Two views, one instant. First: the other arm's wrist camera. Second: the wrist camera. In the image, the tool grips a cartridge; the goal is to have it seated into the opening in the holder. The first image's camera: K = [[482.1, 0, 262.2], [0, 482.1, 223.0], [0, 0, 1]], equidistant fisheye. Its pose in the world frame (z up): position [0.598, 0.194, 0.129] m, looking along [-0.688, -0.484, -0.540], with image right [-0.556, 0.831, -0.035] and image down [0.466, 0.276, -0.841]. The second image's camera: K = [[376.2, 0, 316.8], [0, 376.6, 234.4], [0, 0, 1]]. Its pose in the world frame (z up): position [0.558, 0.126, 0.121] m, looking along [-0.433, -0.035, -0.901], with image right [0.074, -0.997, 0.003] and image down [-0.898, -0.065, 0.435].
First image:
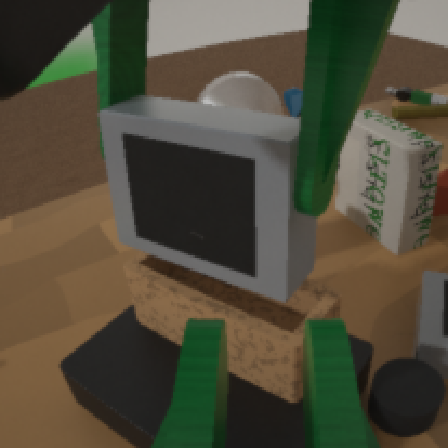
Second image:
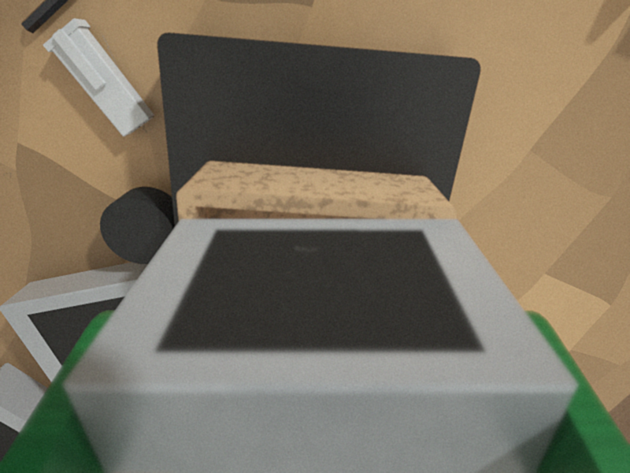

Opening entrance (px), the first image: [225, 278]
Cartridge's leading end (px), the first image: [210, 256]
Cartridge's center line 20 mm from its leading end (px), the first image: [205, 190]
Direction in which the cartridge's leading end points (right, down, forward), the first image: [0.01, 0.86, 0.50]
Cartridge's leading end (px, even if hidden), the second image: [319, 252]
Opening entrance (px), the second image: [315, 247]
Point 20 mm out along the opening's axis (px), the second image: [315, 296]
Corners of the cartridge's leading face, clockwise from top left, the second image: [185, 220], [452, 220], [441, 281], [196, 280]
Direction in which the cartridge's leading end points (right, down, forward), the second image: [0.00, -0.48, 0.88]
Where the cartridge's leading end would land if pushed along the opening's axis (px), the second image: [318, 230]
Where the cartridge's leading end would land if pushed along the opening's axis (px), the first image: [214, 287]

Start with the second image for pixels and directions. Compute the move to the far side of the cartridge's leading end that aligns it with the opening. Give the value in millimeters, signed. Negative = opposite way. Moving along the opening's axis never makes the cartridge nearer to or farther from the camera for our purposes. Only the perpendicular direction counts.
+5

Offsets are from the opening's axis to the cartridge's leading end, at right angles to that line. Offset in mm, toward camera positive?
5 mm

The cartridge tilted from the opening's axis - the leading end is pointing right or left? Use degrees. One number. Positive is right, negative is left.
0

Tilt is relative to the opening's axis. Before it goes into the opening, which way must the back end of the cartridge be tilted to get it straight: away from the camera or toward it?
The back end must be tilted 3° toward the camera.

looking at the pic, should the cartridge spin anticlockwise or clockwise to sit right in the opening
clockwise

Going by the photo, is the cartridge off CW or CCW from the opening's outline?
It's off 4° CCW.

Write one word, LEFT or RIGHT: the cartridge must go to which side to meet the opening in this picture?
LEFT

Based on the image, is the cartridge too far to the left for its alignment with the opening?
No

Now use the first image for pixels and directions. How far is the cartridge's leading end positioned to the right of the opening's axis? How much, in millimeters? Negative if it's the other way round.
-3
